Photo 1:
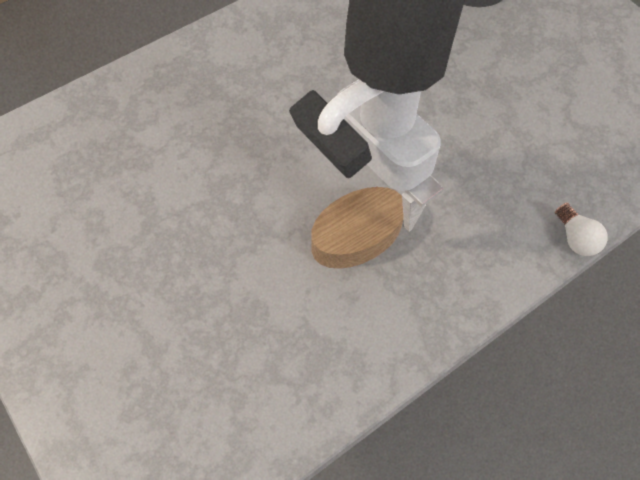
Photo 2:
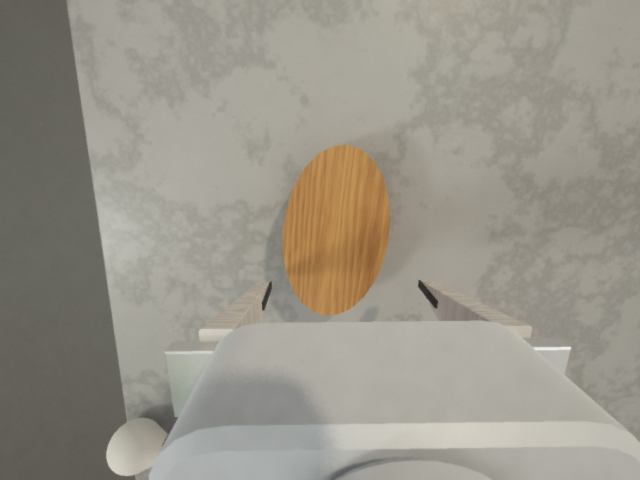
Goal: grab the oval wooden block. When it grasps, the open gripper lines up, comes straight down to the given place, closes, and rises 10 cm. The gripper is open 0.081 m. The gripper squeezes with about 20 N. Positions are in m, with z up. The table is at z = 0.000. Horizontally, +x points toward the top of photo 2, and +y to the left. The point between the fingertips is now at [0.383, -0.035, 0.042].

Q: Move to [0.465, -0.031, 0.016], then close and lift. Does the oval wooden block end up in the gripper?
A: No.
